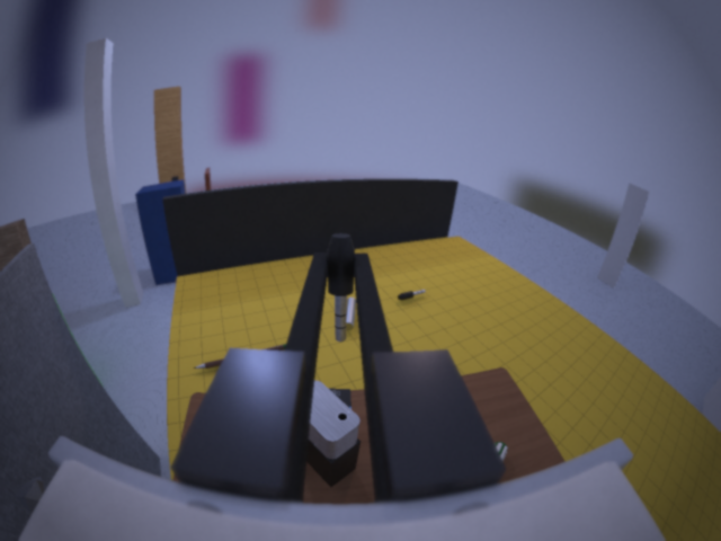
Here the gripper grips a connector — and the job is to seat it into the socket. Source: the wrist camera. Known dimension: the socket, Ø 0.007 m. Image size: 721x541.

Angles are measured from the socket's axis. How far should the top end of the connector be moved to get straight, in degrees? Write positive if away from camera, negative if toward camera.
-8.8°
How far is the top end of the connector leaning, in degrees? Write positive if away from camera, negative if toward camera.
+8.8°
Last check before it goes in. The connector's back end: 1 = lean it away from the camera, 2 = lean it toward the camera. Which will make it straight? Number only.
2
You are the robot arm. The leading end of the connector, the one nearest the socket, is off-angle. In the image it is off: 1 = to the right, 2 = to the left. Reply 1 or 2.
1
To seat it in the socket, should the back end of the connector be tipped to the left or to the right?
right
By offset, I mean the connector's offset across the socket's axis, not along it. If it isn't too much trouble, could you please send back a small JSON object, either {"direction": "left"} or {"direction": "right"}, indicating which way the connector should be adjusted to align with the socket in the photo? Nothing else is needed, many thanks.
{"direction": "right"}
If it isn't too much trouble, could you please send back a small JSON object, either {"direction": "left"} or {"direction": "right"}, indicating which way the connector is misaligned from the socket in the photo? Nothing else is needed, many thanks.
{"direction": "left"}
